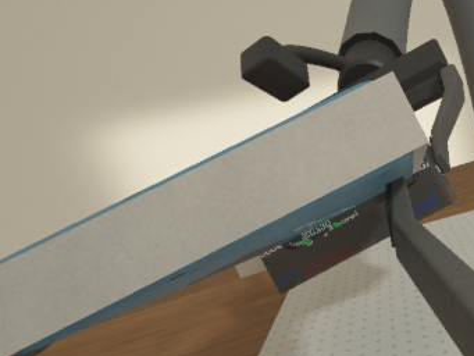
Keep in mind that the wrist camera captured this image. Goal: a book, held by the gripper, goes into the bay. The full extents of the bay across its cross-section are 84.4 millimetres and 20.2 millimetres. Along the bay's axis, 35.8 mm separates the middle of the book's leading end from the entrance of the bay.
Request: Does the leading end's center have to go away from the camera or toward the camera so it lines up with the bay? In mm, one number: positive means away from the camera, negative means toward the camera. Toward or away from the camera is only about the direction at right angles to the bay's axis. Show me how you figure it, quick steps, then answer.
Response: Leading end at (326, 199), bay at (343, 200)
Gap along the axis ≈ 35.8 mm
Pushed straight in, it lands at (355, 195)
Its miss has a component of 12.2 px toward the camera
Scale that way ≈ 1.89 px/mm
Offset = 12.2 / 1.89 = 6.5 mm
=> 6.5
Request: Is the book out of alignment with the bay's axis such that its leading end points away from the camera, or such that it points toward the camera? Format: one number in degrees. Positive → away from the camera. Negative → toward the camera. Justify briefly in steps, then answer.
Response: Leading end at (326, 199)
50 mm back along its center line: (287, 204)
If it were straight, that would be at (254, 210)
The difference has a component of 31.8 px toward the camera
At about 3.29 px/mm, that's 31.8 / 3.29 = 9.7 mm
Its tail end leans asin(9.7 / 50) = 11° that way, so its leading end points away from the camera
=> 11
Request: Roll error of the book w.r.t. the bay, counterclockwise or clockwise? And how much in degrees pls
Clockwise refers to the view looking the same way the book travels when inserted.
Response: clockwise, 1°
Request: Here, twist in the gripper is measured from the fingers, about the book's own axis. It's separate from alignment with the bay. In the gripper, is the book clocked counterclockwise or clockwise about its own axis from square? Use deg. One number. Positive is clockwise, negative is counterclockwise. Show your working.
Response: Across its leading end, its midline runs from (318, 185) to (334, 214)
Square in the fingers, that would run from (324, 183) to (328, 216)
So it's rolled about 20° counterclockwise
=> -20
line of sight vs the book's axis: 12°
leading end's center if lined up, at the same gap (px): (312, 205)
